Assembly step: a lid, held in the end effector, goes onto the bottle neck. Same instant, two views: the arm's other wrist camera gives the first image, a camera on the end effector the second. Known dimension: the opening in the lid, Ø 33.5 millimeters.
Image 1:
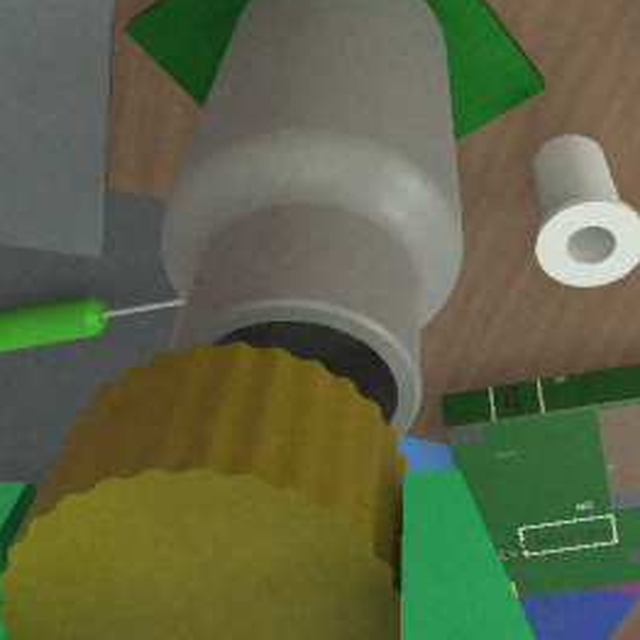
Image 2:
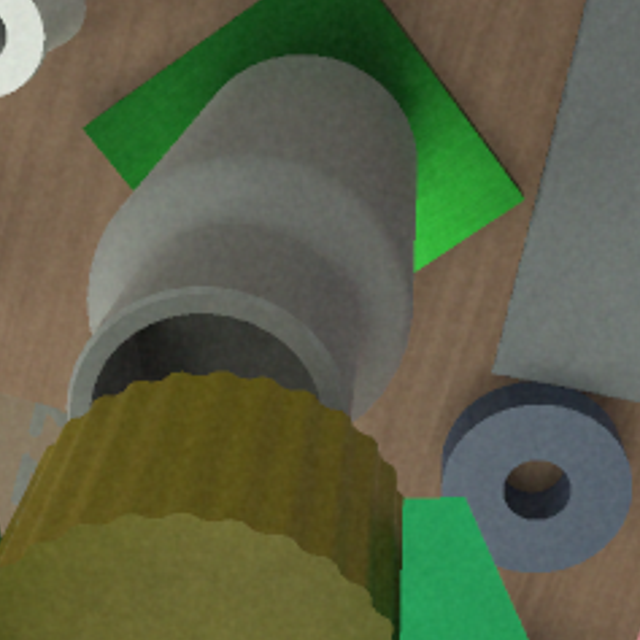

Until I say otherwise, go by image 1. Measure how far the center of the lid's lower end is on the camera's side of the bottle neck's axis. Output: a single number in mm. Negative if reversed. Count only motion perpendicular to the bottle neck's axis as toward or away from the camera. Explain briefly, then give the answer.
Image 1: leading end at (237, 481), bottle neck at (292, 396)
Image 2: leading end at (221, 523), bottle neck at (206, 420)
Let g be the gap along the axis, d the offset away from image 1's camera, and s the offset to the right in image 1
s ≈ -4.8 mm
In image 1 it looks 9.1 mm out along the axis: 0.78 g + 0.63 d + 0.02 s = 9.1
In image 2 it looks 8.4 mm out along the axis: 0.58 g - 0.8 d + 0.15 s = 8.4
Solving: g = 13.2 mm, d = -1.8 mm
Answer: 1.8
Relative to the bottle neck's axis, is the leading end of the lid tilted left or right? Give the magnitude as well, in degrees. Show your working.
Leading end at (237, 481)
10 mm back along its center line: (217, 563)
If it were straight, that would be at (220, 573)
The difference has a component of 4.0 px left
At about 10.24 px/mm, that's 4.0 / 10.24 = 0.4 mm
Its tail end leans asin(0.4 / 10) = 2° that way, so its leading end points right
Answer: Right, 2°
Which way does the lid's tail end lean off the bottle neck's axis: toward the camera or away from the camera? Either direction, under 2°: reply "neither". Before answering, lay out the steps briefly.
Leading end at (237, 481)
10 mm back along its center line: (217, 563)
If it were straight, that would be at (220, 573)
The difference has a component of 8.5 px toward the camera
At about 5.89 px/mm, that's 8.5 / 5.89 = 1.4 mm
Its tail end leans asin(1.4 / 10) = 8° that way, so its leading end points away from the camera
Answer: Toward
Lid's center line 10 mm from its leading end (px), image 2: (199, 616)
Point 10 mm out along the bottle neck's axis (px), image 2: (184, 478)
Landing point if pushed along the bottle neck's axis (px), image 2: (246, 441)
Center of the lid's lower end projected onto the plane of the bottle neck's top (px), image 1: (256, 382)
